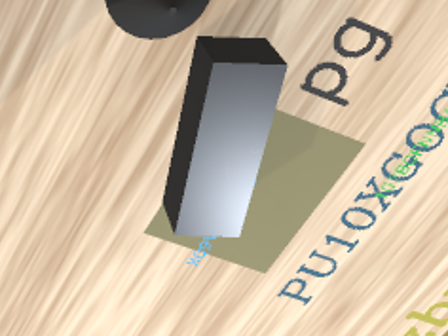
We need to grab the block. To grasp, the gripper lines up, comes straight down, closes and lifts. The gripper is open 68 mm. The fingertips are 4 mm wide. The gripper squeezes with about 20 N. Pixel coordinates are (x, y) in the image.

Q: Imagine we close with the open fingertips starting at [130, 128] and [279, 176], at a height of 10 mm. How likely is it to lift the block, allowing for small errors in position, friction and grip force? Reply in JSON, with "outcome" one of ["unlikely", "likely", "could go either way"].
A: {"outcome": "likely"}
